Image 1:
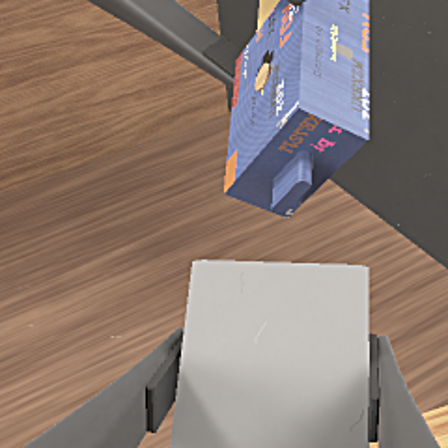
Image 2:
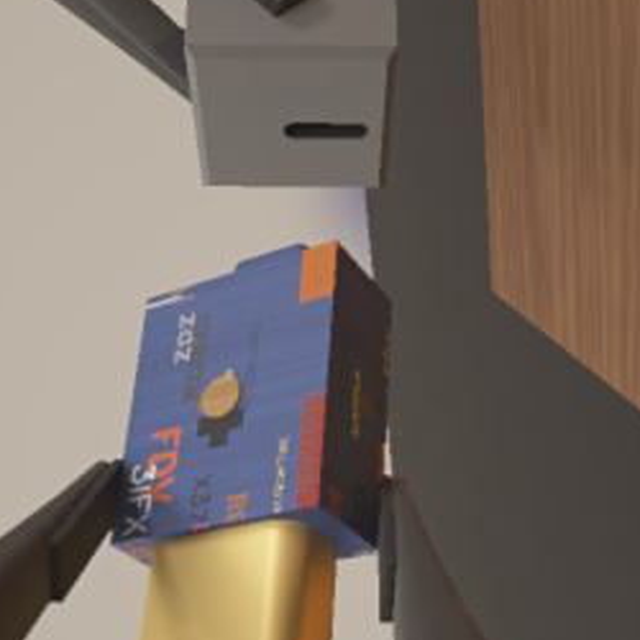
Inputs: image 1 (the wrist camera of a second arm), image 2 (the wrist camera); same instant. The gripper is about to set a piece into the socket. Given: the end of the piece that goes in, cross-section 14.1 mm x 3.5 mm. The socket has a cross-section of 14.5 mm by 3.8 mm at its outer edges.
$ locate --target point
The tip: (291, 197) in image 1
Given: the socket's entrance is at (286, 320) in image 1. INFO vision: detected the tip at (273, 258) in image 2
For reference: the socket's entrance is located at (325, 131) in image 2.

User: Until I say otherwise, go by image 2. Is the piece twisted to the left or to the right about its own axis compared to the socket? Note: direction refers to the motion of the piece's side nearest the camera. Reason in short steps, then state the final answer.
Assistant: Across its tip, its midline runs from (239, 269) to (308, 247)
Matched to the socket, that would run from (231, 256) to (314, 260)
So it's rolled about 31° to the left
=> left
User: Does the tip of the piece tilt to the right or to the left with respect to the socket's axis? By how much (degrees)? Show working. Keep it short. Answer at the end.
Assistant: Tip at (273, 258)
50 mm back along its center line: (244, 544)
If it were straight, that would be at (266, 544)
The difference has a component of 22.2 px to the left
At about 7.06 px/mm, that's 22.2 / 7.06 = 3.1 mm
Its tail end leans asin(3.1 / 50) = 4° that way, so its tip points to the right
=> 4° right
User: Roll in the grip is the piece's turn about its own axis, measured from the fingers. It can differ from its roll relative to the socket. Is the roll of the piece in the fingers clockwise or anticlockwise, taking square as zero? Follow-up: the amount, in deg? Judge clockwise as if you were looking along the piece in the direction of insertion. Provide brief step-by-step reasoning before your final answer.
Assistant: Across its tip, its midline runs from (239, 269) to (308, 247)
Square in the fingers, that would run from (231, 256) to (314, 260)
So it's rolled about 31° anticlockwise
=> 31° anticlockwise
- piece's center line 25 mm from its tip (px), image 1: (295, 111)
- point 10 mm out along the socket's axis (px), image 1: (288, 282)
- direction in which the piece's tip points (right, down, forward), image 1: [-0.01, 0.89, -0.45]
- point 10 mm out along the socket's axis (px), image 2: (325, 176)
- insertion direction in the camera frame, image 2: [-0.01, -0.90, 0.43]
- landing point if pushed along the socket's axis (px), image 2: (275, 130)
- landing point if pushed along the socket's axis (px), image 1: (285, 298)
